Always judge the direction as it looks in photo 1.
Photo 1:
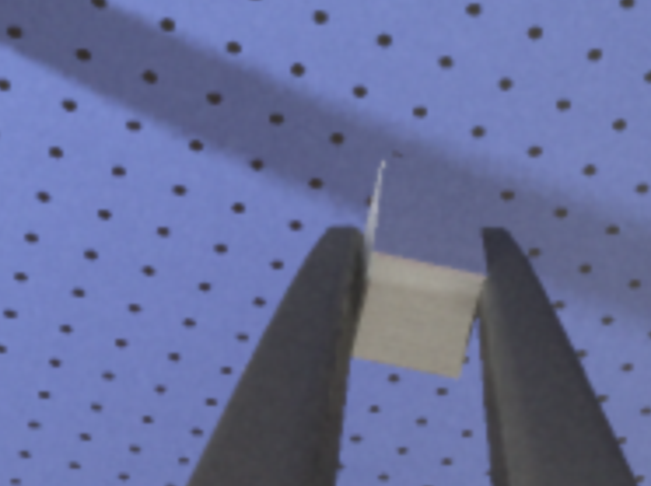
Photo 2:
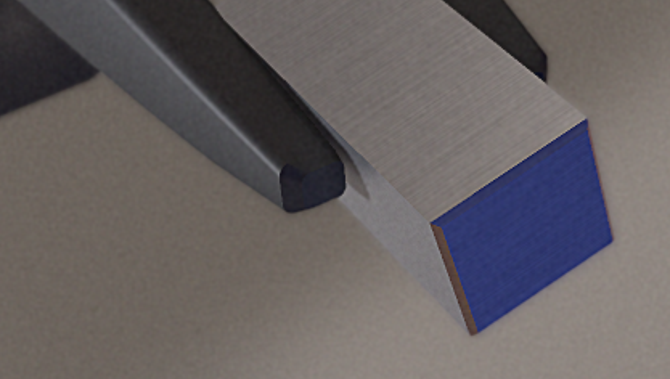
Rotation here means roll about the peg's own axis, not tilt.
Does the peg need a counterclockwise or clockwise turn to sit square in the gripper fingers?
counterclockwise
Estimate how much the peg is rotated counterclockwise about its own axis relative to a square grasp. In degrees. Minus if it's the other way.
-13
